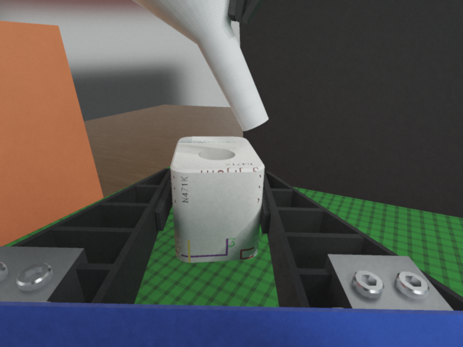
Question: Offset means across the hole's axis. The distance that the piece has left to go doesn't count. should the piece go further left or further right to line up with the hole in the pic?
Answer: further left
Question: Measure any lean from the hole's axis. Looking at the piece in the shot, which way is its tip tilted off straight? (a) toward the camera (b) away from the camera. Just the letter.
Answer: a
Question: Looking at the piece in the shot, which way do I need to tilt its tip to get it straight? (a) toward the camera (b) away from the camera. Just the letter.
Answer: b
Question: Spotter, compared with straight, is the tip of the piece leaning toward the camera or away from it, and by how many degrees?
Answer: Toward the camera, 3.6°
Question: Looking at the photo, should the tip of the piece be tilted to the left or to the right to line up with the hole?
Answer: To the left.
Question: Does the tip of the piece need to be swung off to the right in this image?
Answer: No.
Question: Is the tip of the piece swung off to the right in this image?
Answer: Yes.
